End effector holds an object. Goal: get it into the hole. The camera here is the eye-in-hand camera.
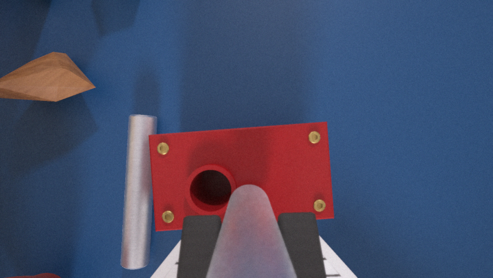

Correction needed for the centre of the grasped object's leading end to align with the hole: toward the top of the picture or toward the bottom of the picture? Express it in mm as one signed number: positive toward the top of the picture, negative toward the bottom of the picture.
4.9

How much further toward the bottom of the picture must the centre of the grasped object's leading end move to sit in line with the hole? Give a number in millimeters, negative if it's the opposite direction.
-4.9
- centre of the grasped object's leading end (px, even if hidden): (249, 204)
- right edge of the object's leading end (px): (266, 204)
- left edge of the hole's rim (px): (189, 190)
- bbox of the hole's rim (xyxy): [189, 169, 231, 211]
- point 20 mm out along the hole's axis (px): (202, 201)
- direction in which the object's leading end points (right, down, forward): [0.00, 0.00, 1.00]
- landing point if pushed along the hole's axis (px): (249, 204)
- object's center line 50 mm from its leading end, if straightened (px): (250, 258)
